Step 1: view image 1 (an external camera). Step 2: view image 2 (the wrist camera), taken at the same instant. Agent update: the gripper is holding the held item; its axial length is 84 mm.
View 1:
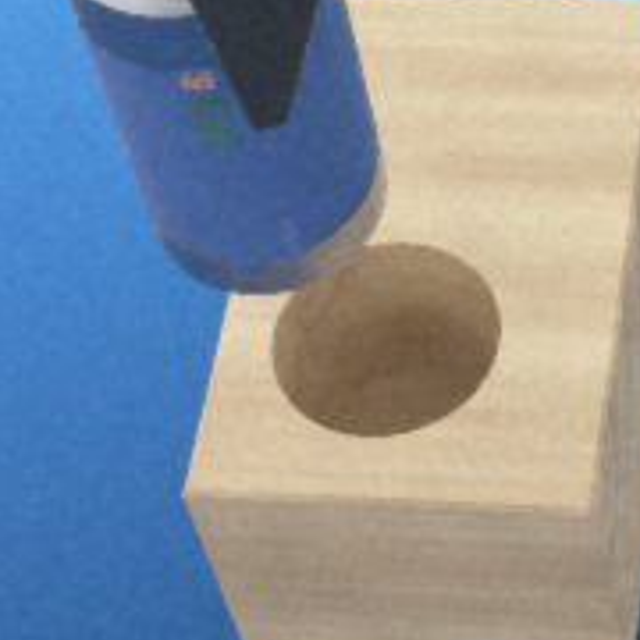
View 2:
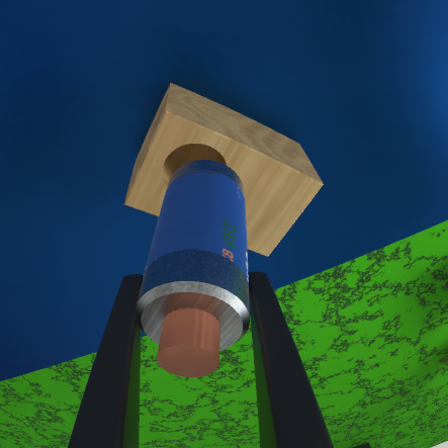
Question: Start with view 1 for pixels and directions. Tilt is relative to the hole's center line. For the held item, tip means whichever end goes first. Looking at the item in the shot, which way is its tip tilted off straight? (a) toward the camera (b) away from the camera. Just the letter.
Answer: b
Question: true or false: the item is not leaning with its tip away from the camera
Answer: false
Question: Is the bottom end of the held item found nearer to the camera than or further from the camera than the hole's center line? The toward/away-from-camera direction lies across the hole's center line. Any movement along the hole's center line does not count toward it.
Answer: further
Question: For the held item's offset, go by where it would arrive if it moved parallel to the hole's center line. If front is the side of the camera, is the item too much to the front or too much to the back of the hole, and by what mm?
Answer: Too much to the back, 3.8 mm.
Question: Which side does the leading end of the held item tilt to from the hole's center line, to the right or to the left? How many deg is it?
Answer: 0°
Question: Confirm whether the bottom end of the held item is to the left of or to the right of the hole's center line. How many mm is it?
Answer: left, 10.1 mm
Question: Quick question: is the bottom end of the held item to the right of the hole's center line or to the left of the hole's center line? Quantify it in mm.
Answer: left, 10.1 mm
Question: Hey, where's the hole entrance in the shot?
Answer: (385, 337)
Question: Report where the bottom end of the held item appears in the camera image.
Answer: (271, 199)
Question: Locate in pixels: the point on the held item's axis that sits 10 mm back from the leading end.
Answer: (260, 161)
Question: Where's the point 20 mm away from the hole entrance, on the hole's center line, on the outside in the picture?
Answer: (364, 261)
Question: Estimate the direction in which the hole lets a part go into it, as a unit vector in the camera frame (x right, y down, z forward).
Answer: [0.08, 0.63, 0.77]
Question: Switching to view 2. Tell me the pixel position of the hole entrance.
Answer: (195, 173)
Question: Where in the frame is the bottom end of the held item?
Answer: (205, 191)
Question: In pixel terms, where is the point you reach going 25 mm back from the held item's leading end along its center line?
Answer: (202, 226)
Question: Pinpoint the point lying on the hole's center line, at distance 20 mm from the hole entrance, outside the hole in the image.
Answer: (195, 192)
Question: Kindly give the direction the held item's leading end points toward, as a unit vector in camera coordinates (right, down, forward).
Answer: [0.06, -0.68, 0.73]
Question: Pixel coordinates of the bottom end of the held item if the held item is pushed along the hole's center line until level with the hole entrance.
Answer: (203, 156)
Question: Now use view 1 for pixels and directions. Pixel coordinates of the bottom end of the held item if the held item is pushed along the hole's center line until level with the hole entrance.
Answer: (314, 337)
